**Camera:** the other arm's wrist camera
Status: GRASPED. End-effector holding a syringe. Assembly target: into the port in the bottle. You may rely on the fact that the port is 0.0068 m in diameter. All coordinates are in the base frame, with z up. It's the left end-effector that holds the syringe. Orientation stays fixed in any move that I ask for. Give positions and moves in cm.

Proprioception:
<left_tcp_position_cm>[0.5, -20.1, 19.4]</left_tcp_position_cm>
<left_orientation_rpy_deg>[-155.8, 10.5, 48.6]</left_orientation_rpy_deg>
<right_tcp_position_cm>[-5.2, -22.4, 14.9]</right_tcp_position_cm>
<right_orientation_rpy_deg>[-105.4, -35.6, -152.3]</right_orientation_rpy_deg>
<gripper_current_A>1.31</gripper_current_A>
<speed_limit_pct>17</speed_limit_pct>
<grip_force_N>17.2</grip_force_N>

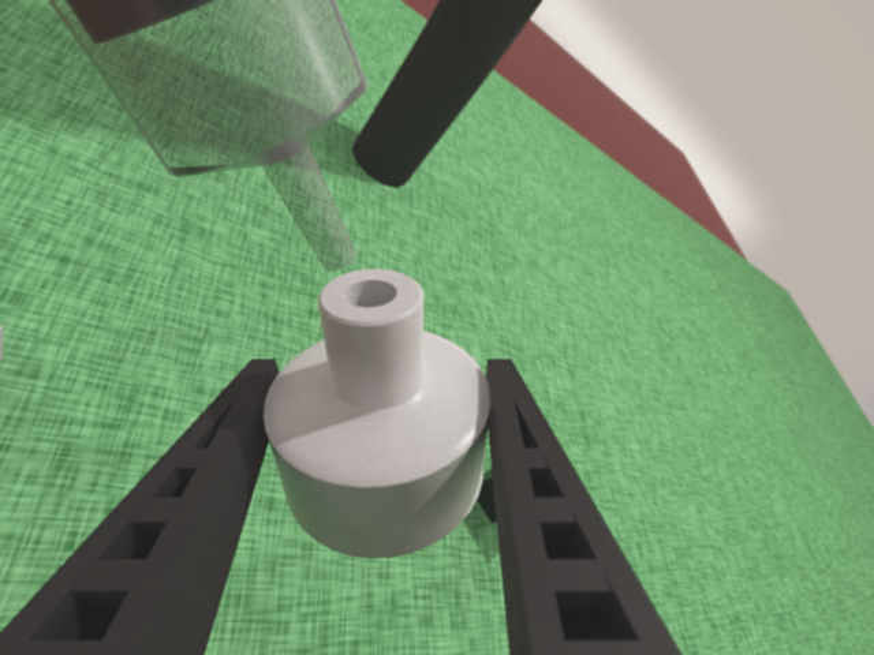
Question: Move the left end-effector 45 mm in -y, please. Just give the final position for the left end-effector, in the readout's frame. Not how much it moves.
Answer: [0.5, -24.6, 19.4]
